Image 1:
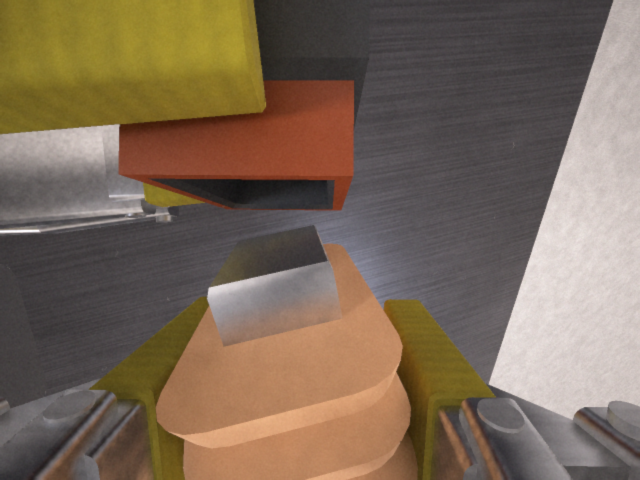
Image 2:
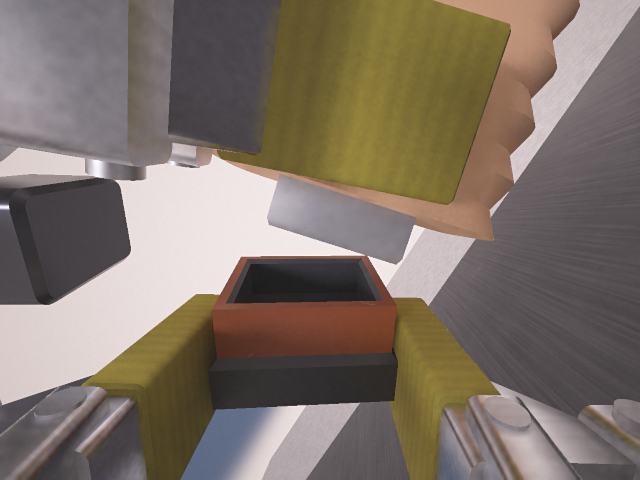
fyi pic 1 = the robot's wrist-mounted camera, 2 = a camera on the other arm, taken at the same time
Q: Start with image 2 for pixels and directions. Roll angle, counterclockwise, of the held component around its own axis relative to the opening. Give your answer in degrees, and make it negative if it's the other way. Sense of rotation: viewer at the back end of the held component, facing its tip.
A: -6

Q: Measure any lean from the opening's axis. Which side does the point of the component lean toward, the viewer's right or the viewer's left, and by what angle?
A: The viewer's left, 17°

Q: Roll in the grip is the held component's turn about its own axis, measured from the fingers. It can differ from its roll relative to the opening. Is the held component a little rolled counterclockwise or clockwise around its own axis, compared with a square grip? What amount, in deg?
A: 8° clockwise

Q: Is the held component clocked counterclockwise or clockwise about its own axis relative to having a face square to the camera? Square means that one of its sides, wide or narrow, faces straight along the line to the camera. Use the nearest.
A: Counterclockwise

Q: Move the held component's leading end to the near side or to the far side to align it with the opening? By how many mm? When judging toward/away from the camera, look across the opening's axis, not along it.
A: 0.3 mm to the near side

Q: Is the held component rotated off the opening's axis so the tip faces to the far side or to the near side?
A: Near side

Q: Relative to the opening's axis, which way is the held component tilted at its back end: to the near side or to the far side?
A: Far side
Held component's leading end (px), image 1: [273, 248]
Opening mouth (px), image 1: [268, 198]
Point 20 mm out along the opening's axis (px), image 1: [266, 312]
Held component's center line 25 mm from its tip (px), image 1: [300, 354]
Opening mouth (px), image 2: [305, 276]
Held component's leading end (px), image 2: [331, 240]
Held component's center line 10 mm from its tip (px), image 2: [345, 198]
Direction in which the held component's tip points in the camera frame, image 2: [-0.30, 0.95, 0.08]
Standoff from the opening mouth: 9.0 mm
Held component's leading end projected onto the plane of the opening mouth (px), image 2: [330, 276]
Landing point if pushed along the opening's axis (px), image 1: [274, 203]
